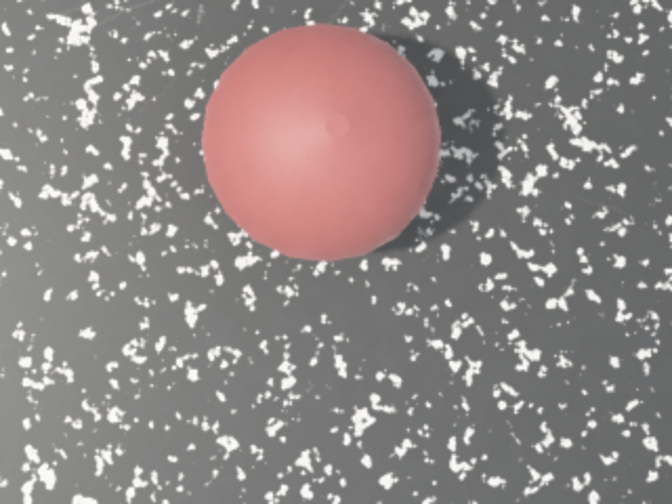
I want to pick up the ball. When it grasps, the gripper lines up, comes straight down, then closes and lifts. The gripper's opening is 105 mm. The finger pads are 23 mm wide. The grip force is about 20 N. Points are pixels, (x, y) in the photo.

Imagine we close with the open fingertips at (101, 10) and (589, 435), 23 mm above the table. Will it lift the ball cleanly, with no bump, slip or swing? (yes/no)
yes
